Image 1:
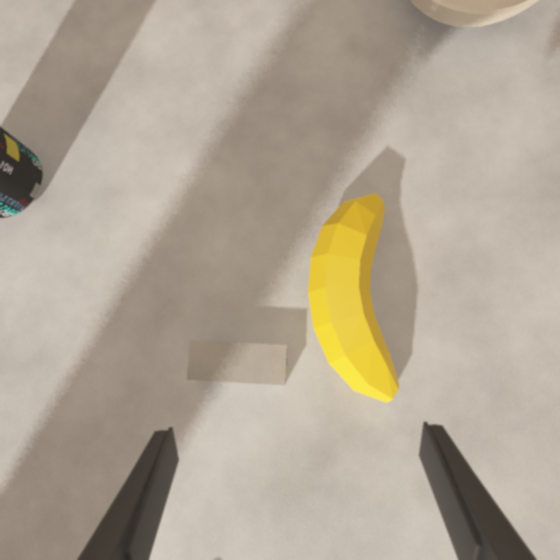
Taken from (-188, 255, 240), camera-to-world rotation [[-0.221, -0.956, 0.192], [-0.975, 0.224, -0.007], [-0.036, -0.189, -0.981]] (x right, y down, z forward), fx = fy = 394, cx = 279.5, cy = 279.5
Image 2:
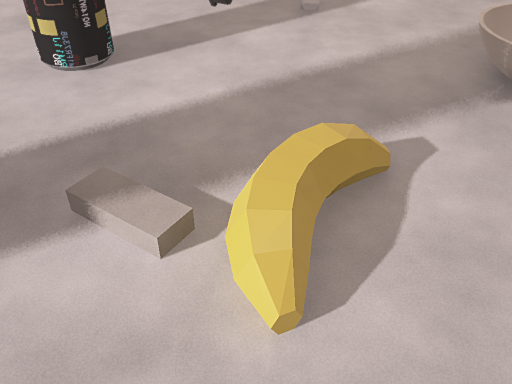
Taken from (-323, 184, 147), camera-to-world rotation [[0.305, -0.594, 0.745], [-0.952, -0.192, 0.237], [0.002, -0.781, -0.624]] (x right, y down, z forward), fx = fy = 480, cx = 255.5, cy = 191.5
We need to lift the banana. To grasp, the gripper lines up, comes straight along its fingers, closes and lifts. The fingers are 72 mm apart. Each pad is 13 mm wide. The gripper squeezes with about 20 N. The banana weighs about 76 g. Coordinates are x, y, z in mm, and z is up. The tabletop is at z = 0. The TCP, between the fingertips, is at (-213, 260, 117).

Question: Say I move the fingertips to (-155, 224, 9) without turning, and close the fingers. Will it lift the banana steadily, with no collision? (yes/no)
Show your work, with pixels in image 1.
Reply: Open fingertips: (270, 290) and (393, 286)
Their height above the table: 9 mm
Way in: clear.
The fingers overlap it by 30 mm from their tips.
Width at the pads: 36 mm
Once gripped, the pads press on it head-on.
Weight: about 76 g
Center of mass: (349, 291)
The pads can hold that.
Answer: yes

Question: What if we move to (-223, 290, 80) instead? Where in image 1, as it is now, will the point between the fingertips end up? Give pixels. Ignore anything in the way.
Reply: (224, 465)

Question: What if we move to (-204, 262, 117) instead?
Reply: (282, 412)

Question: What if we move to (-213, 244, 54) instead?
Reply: (330, 403)

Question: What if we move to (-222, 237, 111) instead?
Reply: (375, 450)

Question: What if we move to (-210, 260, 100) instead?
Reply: (295, 421)

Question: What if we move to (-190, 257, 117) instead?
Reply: (289, 363)

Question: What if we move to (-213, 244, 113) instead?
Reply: (348, 426)

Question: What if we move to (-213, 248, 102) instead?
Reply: (332, 423)
